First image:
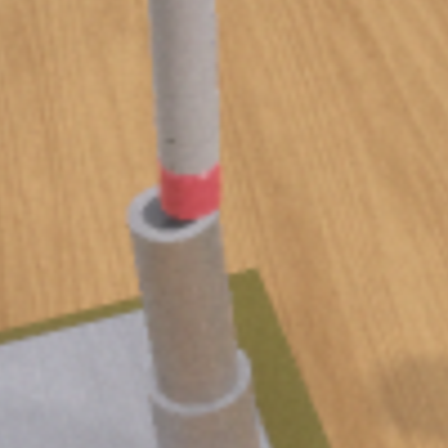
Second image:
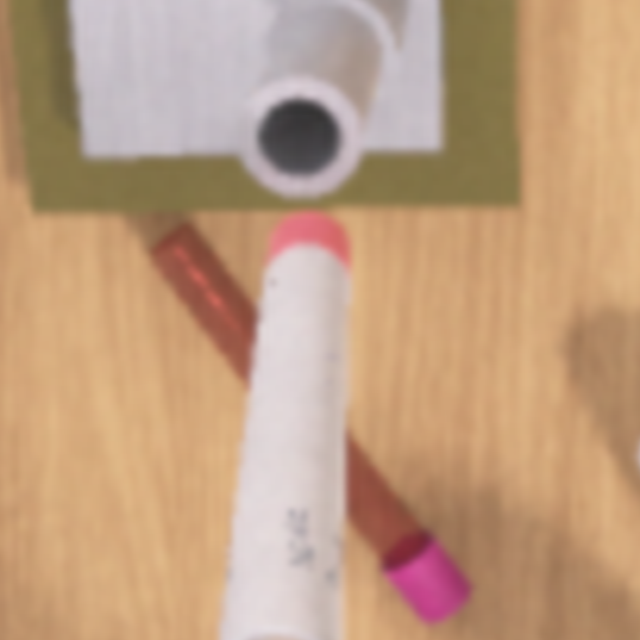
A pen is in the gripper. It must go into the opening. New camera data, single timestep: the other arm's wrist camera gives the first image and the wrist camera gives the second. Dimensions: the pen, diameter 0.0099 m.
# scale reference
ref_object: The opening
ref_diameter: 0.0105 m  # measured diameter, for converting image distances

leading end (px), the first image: (191,203)
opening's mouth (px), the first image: (172,210)
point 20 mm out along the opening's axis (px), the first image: (157,117)
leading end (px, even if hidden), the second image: (310,246)
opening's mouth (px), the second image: (299,137)
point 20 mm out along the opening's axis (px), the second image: (280,189)
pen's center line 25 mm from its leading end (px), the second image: (302,343)
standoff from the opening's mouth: 9.7 mm
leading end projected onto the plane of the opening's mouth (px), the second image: (318,218)
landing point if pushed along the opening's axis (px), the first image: (197,247)
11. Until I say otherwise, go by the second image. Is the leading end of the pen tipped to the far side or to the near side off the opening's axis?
near side
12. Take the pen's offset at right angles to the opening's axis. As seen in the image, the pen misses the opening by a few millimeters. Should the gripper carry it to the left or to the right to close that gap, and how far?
To the left, 5.4 mm
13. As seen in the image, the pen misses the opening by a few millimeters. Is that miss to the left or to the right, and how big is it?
To the right, 5.4 mm
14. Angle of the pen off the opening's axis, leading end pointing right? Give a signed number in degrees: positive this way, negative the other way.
-5
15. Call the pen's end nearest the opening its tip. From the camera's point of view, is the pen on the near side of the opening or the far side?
The far side.
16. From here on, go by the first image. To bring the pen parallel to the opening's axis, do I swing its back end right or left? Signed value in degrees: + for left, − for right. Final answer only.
+4
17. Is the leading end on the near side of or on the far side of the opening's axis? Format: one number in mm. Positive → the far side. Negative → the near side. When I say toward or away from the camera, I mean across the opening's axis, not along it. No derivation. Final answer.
-10.5
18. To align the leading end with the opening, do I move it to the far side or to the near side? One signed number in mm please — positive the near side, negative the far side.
-10.5
